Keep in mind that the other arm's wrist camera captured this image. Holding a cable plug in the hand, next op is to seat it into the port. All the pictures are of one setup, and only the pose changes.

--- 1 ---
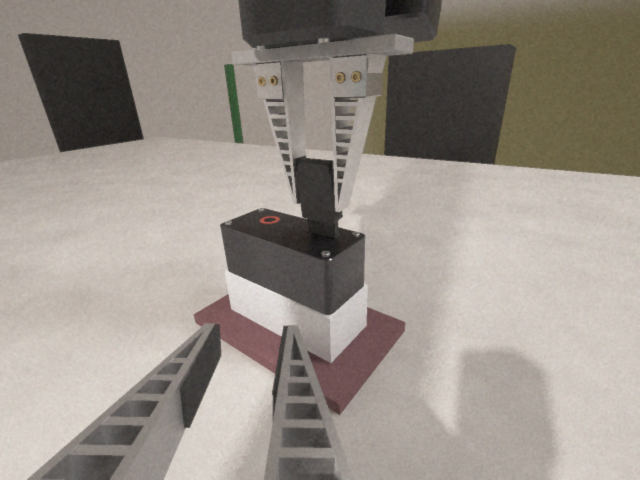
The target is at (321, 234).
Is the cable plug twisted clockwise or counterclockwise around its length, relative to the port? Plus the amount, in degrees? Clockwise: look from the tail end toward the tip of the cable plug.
4.4° counterclockwise
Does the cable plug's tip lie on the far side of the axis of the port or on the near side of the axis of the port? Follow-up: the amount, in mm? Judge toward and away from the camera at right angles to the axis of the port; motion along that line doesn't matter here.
1 mm to the near side
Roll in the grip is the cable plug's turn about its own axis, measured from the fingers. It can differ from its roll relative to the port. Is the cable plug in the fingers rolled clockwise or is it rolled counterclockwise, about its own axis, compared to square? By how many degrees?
0.4° clockwise
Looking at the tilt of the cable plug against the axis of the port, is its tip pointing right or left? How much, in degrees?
3.6° right
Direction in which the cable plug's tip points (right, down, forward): [0.10, 0.86, 0.49]
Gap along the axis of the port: 1 mm

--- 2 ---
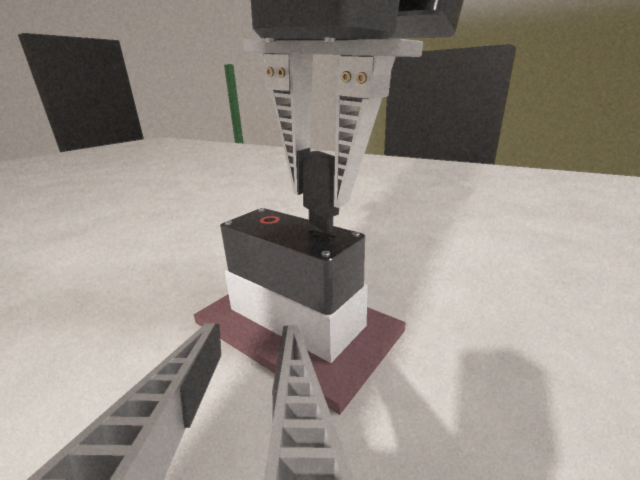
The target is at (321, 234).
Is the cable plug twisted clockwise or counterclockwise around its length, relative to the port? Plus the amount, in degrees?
13.6° clockwise
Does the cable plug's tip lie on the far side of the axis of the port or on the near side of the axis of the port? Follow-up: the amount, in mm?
4 mm to the far side
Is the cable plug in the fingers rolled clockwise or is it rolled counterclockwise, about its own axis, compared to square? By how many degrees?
13.6° clockwise
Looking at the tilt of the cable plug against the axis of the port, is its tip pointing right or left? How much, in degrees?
3.2° left
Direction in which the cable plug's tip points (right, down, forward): [-0.02, 0.87, 0.49]
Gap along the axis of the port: 3 mm

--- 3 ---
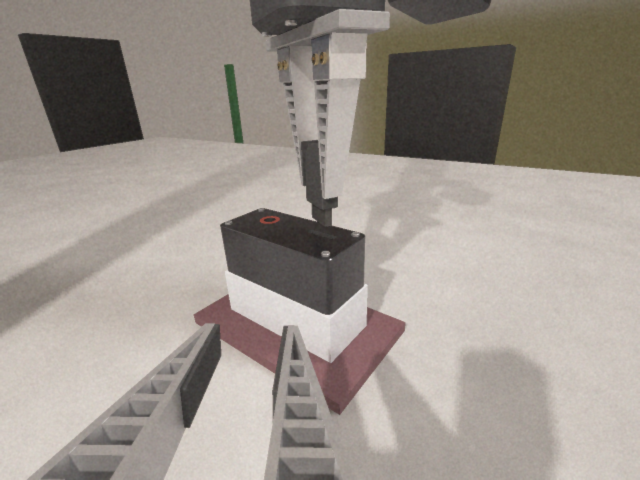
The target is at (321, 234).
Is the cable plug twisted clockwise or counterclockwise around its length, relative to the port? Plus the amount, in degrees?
27.1° clockwise
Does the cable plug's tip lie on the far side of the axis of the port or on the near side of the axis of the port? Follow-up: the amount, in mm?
0 mm
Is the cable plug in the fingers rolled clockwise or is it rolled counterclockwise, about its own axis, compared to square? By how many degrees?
0.1° clockwise
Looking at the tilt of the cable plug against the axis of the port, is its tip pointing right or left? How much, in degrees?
1.8° left
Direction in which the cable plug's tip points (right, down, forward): [0.00, 0.93, 0.38]
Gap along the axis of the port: 9 mm

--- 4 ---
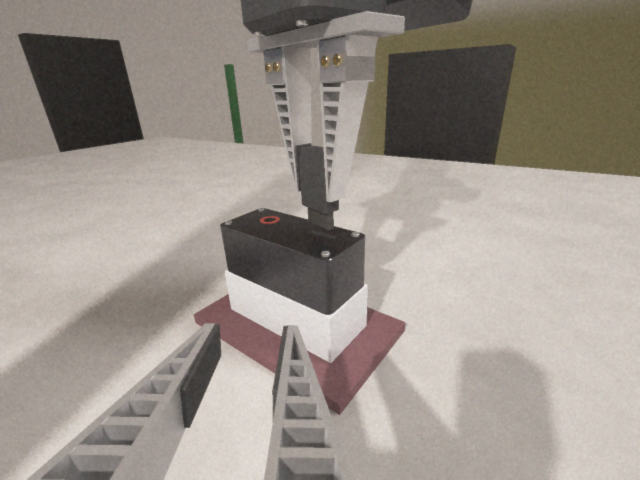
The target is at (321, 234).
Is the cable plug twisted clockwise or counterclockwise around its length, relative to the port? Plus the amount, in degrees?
13.0° clockwise
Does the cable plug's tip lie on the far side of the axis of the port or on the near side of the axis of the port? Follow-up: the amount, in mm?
2 mm to the near side
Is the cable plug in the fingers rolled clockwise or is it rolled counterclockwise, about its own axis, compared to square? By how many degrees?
0.0°
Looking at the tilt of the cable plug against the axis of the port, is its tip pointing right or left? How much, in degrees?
0.0°
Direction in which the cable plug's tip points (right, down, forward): [0.03, 0.90, 0.43]
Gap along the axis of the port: 7 mm

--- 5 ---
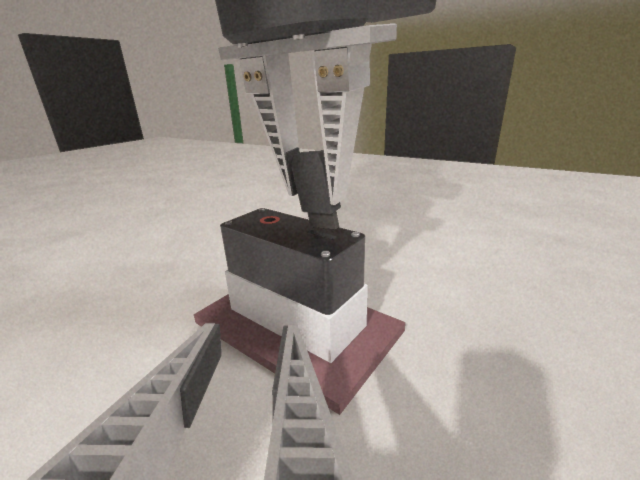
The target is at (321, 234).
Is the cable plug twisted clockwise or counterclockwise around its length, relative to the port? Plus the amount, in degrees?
0.0°
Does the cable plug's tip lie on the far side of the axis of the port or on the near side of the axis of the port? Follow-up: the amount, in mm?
1 mm to the near side
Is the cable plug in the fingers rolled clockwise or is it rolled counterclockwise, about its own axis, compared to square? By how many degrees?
0.3° counterclockwise
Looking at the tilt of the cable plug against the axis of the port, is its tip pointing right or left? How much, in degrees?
9.3° right
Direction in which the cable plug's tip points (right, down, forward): [0.20, 0.90, 0.39]
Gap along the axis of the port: 5 mm

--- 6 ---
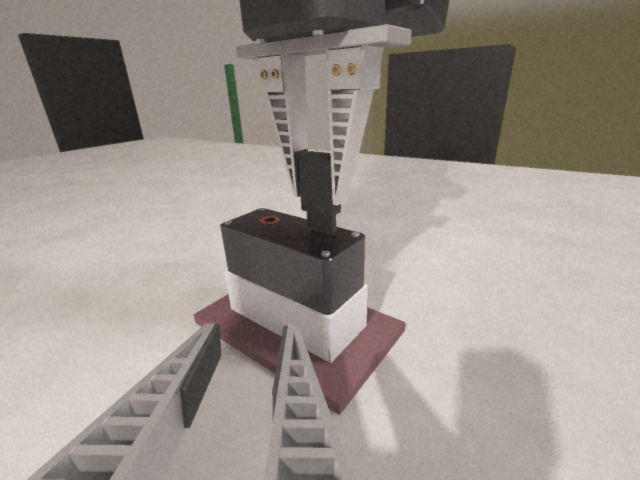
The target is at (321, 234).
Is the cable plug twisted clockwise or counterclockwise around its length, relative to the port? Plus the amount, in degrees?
0.0°
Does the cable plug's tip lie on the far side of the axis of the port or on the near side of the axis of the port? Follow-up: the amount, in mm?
0 mm
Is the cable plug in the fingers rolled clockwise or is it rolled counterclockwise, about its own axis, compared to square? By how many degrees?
0.0°
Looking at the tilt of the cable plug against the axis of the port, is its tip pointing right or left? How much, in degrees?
0.0°
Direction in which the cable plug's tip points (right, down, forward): [0.03, 0.90, 0.43]
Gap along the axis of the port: 4 mm

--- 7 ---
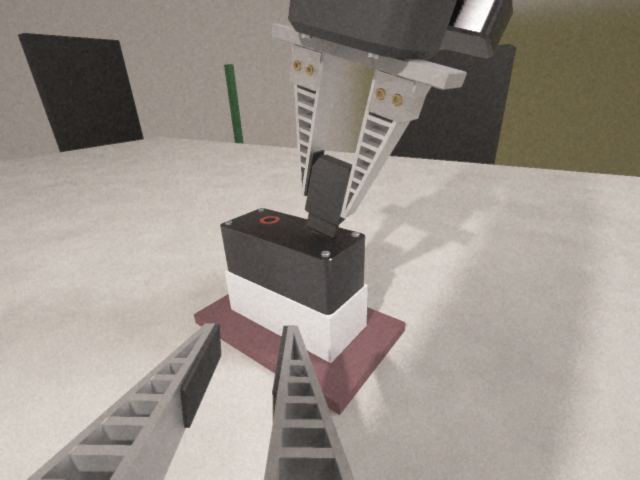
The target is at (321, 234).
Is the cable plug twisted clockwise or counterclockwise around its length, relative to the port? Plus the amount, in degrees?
8.2° counterclockwise
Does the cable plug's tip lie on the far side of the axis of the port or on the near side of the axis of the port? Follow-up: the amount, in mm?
0 mm
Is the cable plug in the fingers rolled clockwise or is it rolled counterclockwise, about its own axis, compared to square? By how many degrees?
8.2° counterclockwise
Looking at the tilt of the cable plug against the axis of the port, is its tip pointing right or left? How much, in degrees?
12.4° left
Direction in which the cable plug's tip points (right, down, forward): [-0.18, 0.80, 0.57]
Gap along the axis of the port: 3 mm

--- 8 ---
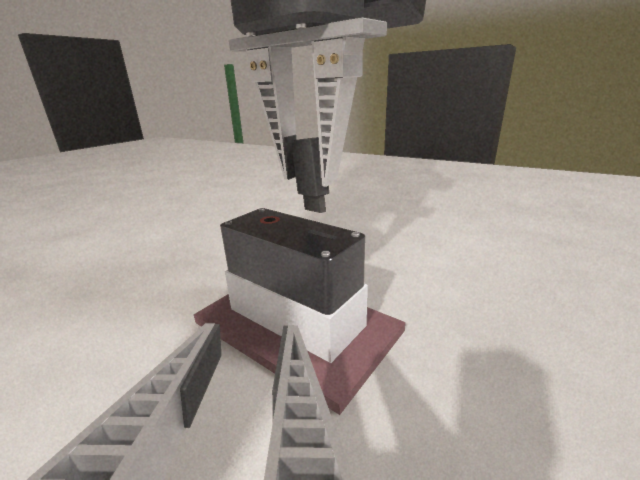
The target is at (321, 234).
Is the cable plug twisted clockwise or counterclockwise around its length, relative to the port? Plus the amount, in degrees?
17.8° clockwise
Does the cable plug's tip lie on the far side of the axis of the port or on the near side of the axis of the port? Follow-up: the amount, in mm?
16 mm to the far side
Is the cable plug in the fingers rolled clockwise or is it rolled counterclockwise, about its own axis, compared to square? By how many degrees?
18.0° clockwise
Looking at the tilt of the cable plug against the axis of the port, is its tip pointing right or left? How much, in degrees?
4.0° right
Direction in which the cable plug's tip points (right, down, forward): [0.11, 0.95, 0.29]
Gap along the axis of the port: 10 mm
